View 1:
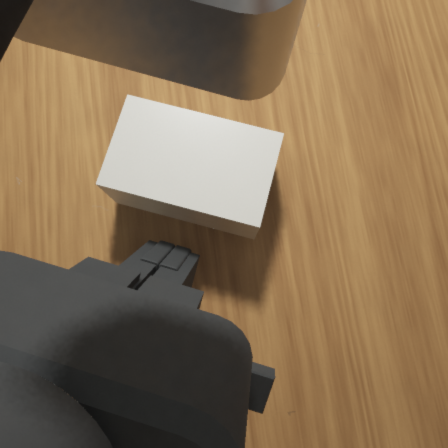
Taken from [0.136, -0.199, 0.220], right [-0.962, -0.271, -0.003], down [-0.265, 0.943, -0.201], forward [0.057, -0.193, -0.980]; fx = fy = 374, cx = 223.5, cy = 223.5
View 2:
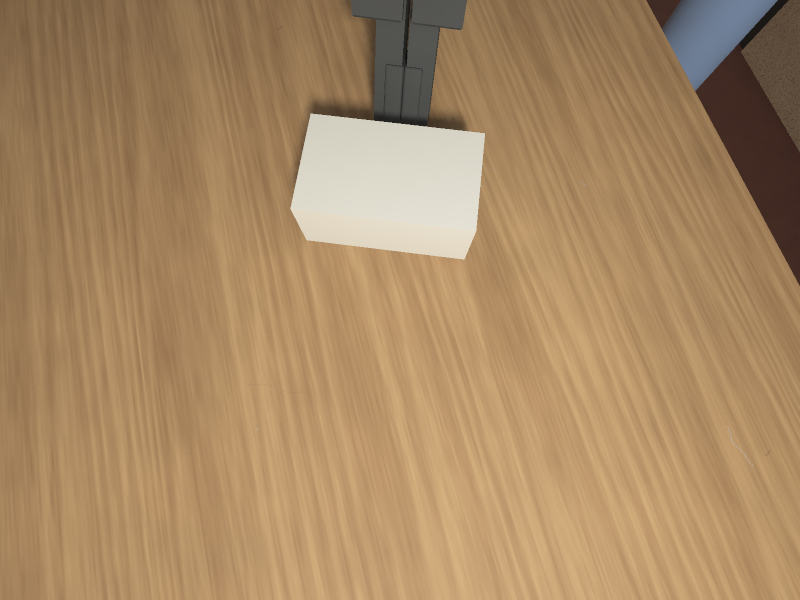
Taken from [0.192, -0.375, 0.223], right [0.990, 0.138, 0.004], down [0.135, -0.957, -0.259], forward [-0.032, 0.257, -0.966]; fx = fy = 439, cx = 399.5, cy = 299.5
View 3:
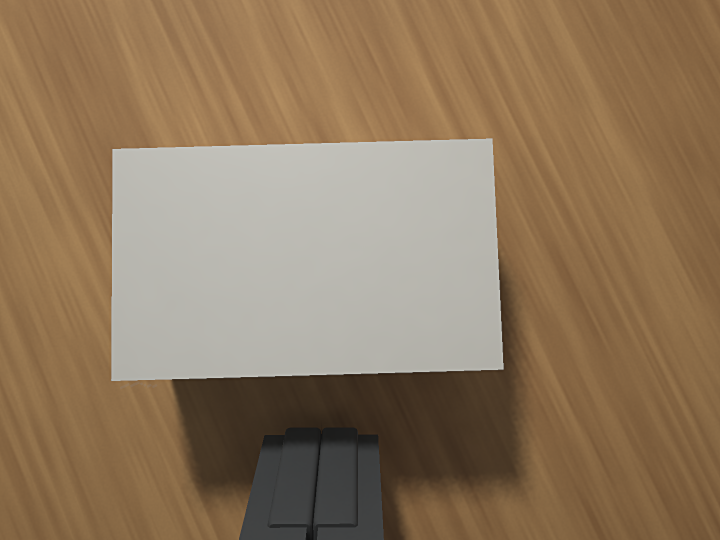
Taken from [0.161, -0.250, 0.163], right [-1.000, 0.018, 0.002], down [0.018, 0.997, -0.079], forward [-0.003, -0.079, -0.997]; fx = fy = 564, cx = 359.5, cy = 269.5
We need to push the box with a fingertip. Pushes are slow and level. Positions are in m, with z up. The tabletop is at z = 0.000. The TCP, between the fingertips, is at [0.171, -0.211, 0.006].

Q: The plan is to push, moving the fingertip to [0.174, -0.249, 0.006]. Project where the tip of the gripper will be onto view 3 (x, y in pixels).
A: [312, 320]

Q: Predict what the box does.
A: It slides along with almost no turn.
